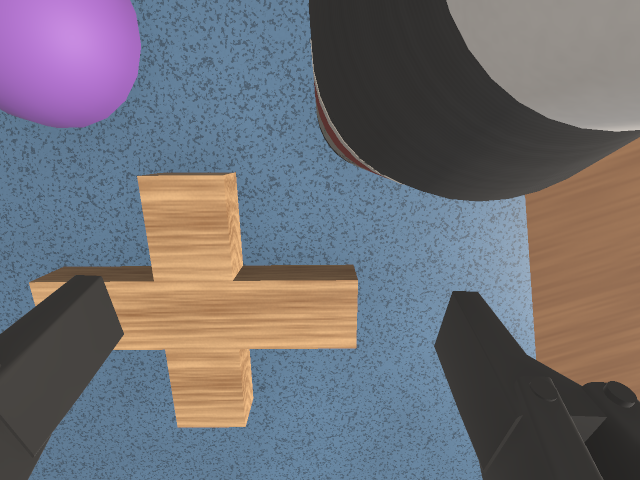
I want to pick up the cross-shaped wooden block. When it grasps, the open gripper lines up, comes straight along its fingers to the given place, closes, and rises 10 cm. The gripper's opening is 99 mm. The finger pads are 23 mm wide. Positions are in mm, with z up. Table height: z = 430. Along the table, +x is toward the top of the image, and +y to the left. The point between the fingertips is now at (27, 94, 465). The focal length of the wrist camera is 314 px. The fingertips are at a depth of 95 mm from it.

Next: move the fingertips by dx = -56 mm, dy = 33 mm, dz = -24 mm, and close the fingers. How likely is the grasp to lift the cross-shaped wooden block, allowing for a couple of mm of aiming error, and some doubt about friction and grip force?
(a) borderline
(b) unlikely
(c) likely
c

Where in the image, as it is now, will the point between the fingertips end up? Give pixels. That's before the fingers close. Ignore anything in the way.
(214, 404)

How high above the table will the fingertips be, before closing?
10 mm

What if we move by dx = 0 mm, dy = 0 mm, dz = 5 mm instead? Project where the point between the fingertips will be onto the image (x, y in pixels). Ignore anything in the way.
(277, 322)

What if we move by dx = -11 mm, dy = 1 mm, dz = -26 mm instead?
(287, 306)
